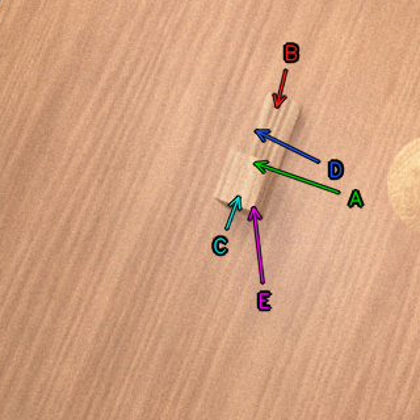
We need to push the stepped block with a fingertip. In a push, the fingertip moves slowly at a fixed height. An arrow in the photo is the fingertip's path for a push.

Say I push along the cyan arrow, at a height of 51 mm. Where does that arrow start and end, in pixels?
From (226, 228) to (238, 197)

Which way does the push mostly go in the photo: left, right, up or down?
up

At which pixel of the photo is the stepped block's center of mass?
(255, 171)

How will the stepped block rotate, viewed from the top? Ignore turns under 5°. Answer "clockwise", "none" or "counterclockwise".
none
